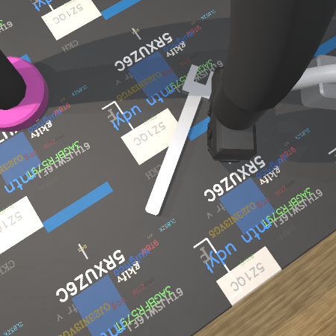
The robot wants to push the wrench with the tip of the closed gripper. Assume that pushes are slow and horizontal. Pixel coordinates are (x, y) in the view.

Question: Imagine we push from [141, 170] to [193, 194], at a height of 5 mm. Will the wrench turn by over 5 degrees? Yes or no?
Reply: Yes

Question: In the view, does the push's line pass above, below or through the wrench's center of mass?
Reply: Below it

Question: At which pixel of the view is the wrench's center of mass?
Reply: [181, 132]

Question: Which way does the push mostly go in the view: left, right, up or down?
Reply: right
